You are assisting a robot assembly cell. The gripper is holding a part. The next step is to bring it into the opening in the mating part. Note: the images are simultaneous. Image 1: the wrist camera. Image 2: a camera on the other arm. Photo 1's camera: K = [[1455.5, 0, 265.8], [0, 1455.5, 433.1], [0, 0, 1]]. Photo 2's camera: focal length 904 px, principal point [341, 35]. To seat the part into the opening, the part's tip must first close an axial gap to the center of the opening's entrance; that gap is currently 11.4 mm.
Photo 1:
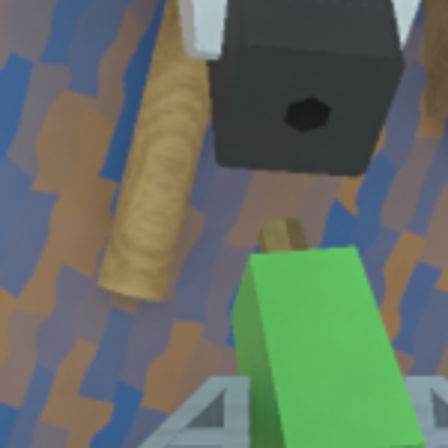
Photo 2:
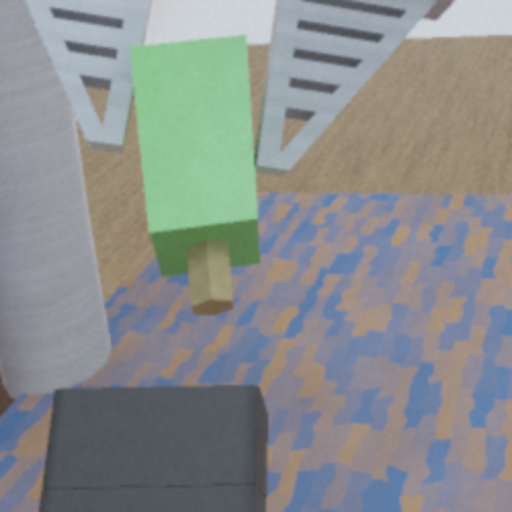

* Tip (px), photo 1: [278, 228]
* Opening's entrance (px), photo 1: [307, 115]
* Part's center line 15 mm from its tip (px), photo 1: [305, 339]
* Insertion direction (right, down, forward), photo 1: [-0.09, -0.84, 0.53]
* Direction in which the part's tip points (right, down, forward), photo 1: [-0.20, -0.89, 0.40]
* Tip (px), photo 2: [212, 307]
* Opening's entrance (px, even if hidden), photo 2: [170, 403]
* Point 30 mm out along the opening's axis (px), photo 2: [189, 134]
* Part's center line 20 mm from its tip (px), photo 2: [200, 157]
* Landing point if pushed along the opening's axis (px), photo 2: [207, 413]
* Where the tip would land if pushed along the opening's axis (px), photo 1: [270, 156]

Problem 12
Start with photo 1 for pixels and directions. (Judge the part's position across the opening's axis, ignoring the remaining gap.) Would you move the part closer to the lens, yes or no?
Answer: Yes

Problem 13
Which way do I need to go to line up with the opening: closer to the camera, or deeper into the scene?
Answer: Closer to the camera.

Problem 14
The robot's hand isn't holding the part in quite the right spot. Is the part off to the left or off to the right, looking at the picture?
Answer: It's off to the left.

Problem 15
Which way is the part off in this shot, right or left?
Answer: It's off to the left.

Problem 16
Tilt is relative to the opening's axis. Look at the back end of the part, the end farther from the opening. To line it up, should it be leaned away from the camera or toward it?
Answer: Toward it

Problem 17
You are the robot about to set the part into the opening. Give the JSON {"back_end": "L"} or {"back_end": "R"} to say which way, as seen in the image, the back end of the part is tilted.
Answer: {"back_end": "R"}

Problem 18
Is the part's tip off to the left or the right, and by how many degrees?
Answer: The left, 5.9°
